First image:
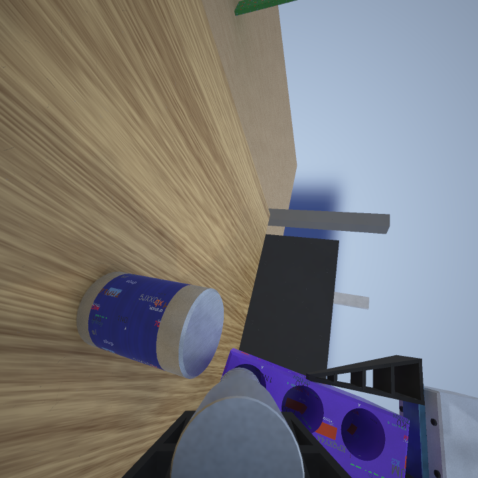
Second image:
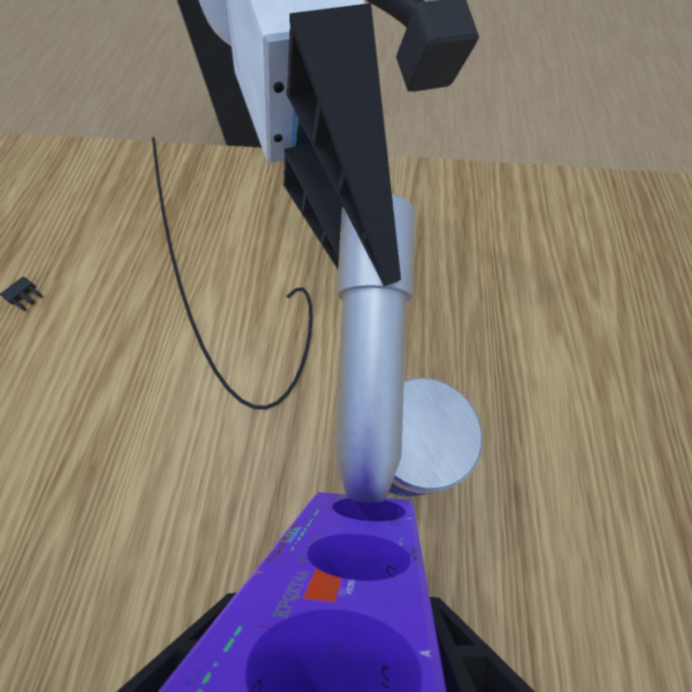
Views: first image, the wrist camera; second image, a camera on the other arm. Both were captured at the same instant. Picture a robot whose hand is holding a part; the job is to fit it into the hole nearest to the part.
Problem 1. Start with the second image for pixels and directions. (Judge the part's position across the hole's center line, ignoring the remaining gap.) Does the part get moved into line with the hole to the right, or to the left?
right
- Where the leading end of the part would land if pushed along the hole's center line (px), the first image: x=239, y=386
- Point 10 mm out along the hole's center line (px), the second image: x=369, y=485
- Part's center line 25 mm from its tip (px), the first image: x=239, y=393
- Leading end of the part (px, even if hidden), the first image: x=239, y=387
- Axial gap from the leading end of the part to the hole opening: 4 mm
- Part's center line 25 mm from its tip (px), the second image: x=368, y=441
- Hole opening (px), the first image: x=245, y=386
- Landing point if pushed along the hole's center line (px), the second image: x=365, y=504
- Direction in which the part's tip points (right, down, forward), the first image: [0.01, 0.37, 0.93]
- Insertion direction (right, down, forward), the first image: [0.01, 0.37, 0.93]
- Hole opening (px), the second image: x=368, y=508
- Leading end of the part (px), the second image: x=366, y=496
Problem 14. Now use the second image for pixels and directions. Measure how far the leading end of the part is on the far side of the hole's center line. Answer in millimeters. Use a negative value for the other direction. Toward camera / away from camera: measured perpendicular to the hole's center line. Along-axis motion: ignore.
5
